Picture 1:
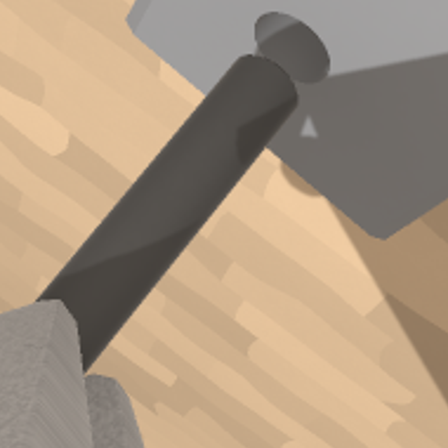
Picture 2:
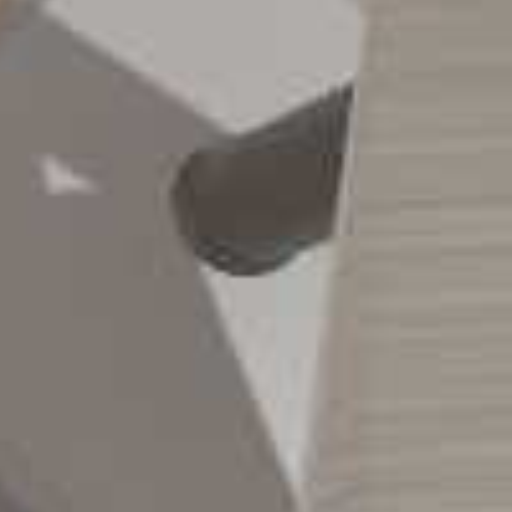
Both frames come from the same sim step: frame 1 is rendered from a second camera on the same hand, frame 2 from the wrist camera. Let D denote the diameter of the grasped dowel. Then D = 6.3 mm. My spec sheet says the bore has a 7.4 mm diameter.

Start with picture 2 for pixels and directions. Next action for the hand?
It's lined up and straight, so guide it straight in.
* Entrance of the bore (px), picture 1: [291, 48]
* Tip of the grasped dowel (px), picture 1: [268, 82]
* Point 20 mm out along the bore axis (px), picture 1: [151, 221]
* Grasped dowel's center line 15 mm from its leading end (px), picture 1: [161, 212]
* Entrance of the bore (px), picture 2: [242, 205]
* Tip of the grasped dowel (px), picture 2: [257, 197]
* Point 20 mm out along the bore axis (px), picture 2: [375, 155]
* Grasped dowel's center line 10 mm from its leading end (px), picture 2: [322, 172]
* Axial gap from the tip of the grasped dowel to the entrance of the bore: 3.7 mm
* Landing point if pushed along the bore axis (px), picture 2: [236, 205]
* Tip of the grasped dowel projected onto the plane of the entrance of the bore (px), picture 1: [293, 51]
